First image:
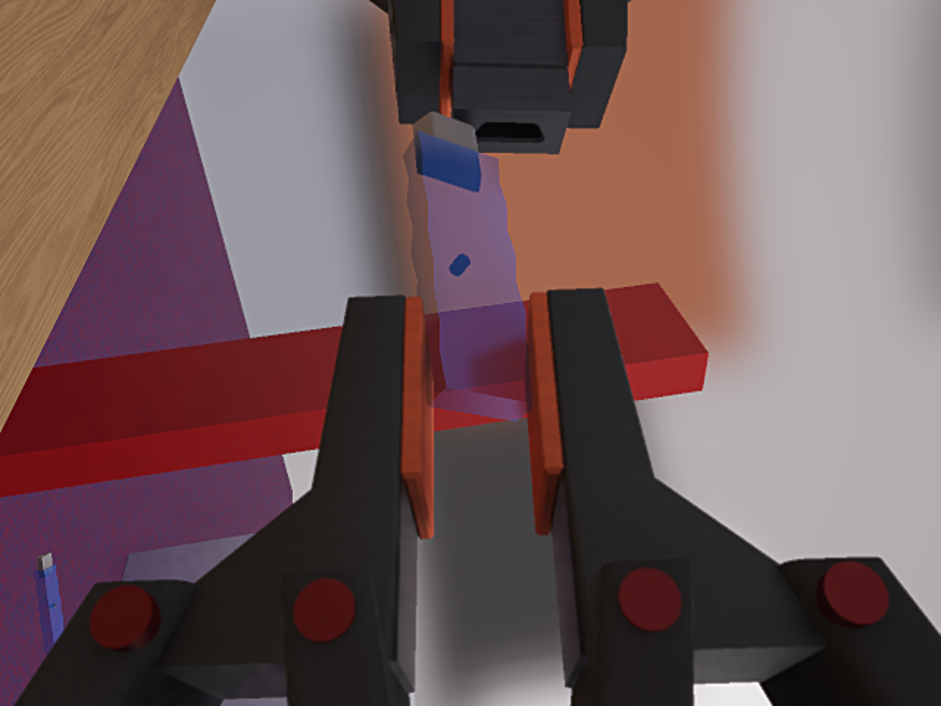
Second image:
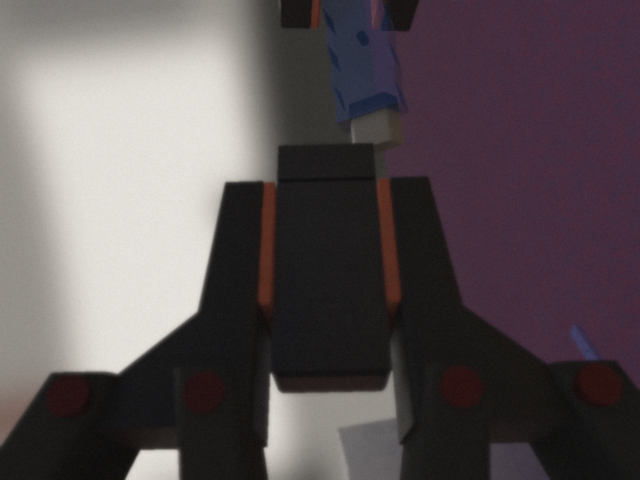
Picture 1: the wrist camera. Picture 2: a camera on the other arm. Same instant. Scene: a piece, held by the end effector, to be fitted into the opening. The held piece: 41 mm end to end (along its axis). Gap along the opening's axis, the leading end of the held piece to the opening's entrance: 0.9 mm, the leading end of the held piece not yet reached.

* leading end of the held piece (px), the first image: (447, 127)
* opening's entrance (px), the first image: (509, 132)
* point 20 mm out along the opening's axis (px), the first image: (514, 270)
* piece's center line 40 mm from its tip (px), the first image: (482, 400)
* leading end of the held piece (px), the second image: (376, 148)
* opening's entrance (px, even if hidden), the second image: (326, 162)
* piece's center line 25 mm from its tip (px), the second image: (358, 19)
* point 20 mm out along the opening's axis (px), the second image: (323, 75)
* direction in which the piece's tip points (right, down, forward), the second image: [0.10, 0.95, -0.29]
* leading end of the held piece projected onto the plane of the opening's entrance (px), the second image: (376, 153)
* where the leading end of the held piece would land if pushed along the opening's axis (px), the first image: (447, 121)
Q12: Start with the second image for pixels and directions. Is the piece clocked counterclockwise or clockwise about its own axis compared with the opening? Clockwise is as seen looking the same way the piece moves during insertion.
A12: clockwise
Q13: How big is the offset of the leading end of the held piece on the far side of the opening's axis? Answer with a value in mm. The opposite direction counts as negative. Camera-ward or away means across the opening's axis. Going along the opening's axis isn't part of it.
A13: -1.6
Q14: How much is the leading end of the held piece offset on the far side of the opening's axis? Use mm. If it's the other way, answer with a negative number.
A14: -1.6
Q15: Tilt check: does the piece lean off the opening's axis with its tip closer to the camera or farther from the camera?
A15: farther
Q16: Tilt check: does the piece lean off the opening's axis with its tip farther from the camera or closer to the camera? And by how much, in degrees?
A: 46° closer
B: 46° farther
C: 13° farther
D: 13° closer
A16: C
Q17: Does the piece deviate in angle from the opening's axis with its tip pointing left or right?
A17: right
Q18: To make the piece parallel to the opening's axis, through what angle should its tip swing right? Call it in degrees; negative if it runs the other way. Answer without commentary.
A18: -4
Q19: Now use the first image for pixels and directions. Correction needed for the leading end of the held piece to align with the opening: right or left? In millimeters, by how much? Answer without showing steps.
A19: right, 8.0 mm
